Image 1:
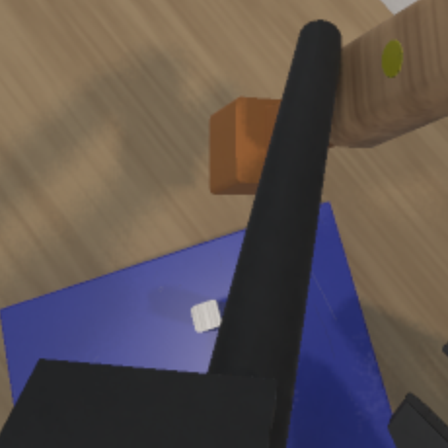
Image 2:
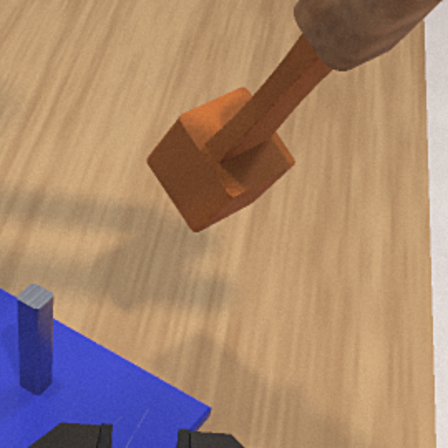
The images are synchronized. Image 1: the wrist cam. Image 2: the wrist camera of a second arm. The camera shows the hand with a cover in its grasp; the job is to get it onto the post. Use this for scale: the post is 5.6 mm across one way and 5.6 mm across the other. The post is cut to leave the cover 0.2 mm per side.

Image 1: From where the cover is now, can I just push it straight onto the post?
No. Tilt the cover's rear end 28° left and 3° down in the image, pivoting on its leading end. Turn it 14° counterclockwise, as seen from its rear end. Shift the cover 8.2 mm left and 30.8 mm down in the image. Then slide it straight on.
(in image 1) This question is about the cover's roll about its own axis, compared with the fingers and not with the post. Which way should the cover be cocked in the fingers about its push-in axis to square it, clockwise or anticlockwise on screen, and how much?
clockwise, 11°
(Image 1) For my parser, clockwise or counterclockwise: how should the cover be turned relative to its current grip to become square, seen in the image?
clockwise
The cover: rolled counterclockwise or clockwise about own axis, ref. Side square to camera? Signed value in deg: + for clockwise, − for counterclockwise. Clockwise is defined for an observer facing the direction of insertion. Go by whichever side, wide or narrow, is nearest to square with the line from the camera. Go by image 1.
+27
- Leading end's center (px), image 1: [247, 155]
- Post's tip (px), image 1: [206, 316]
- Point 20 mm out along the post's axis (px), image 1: [192, 315]
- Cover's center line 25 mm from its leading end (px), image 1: [302, 126]
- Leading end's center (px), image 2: [200, 180]
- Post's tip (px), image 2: [35, 296]
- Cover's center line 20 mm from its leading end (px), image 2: [258, 119]
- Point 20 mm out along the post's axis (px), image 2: [34, 212]
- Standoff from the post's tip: 19.8 mm
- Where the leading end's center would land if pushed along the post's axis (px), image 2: [186, 262]
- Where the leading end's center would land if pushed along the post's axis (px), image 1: [254, 170]
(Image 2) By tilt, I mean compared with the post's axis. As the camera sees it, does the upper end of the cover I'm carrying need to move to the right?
No
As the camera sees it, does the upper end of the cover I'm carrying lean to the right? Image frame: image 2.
Yes
